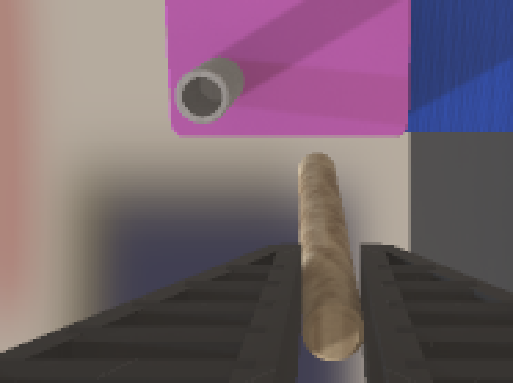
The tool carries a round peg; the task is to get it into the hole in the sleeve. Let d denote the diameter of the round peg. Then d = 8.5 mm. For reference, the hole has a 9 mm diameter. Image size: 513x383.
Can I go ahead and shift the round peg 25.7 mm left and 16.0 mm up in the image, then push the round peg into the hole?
No. Swing the round peg's rear end 3° left and 4° up in the image, pivoting on its tip. Then make that move, and push it straight in.
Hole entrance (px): (201, 96)
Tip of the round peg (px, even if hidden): (316, 169)
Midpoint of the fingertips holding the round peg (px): (330, 270)
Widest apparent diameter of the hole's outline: 41 px
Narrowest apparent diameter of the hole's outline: 39 px
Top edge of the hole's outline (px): (201, 76)
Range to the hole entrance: 19.2 cm

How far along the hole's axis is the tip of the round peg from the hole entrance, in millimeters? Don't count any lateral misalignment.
Can't tell exactly from nearly end-on: roughly 0 to 12 mm. A side view would settle it.
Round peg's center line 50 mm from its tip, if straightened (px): (311, 234)
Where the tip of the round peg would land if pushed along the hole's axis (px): (317, 166)
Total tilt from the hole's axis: 4°
